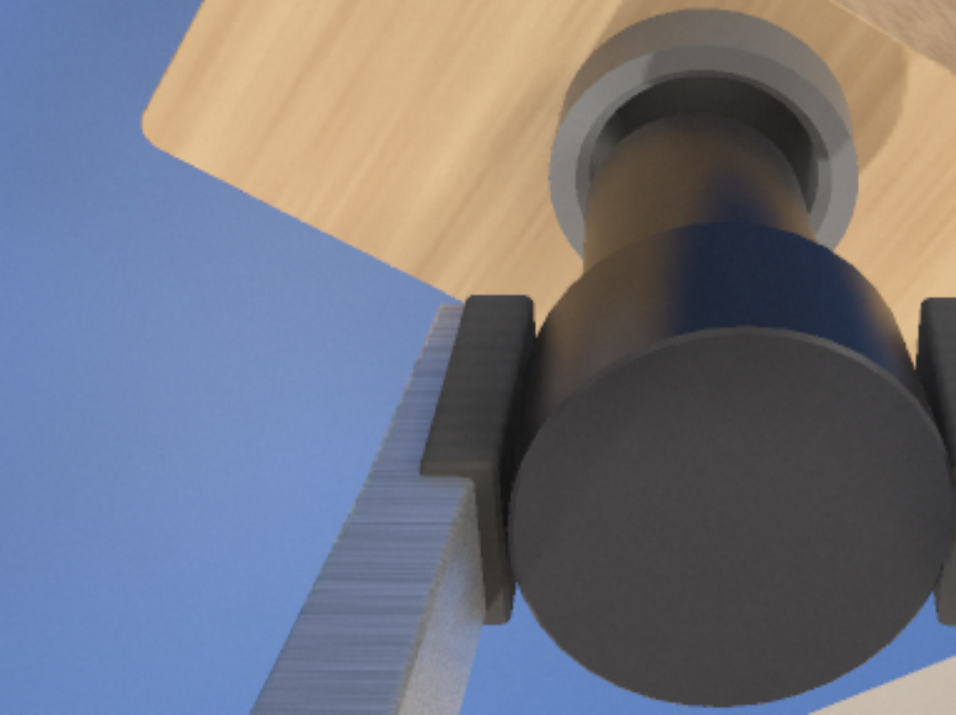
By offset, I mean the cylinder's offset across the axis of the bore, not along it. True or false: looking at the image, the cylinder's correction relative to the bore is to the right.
True
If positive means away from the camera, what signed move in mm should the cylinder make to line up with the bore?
+2.2 mm
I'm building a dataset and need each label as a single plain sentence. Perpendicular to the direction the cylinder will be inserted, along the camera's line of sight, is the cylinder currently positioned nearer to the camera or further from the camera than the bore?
It is positioned nearer to the camera.
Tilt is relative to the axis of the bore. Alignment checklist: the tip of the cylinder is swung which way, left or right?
left
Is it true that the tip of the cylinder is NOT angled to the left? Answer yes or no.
no
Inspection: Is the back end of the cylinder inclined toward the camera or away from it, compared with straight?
The back end is inclined 8° toward the camera.
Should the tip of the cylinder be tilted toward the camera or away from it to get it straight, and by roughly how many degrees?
Toward the camera, 8°
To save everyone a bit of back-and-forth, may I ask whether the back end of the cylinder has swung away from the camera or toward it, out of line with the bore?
Toward
